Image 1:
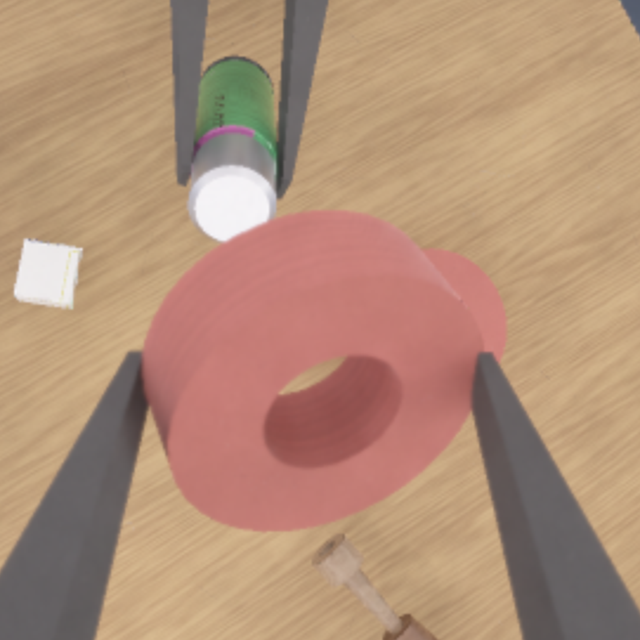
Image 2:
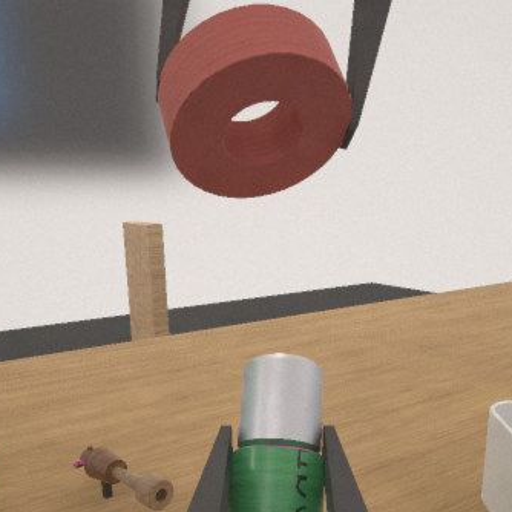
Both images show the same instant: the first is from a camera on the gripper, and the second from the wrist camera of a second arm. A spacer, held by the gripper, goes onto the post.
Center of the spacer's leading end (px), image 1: (294, 341)
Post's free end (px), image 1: (232, 209)
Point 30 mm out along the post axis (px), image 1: (230, 266)
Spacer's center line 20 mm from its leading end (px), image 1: (333, 412)
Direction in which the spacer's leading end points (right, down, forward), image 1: [-0.36, -0.56, 0.75]
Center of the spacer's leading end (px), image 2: (262, 135)
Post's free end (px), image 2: (284, 365)
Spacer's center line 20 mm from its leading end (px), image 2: (248, 90)
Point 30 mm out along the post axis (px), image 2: (290, 275)
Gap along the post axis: 74.0 mm
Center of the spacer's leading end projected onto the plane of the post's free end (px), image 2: (243, 350)
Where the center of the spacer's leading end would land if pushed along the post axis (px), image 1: (282, 181)
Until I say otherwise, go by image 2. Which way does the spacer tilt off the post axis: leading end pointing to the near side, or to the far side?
Near side
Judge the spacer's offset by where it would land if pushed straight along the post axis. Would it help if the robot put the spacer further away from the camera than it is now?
Yes
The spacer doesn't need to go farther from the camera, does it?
Yes, it does.
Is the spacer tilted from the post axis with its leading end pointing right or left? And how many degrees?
Right, 18 degrees
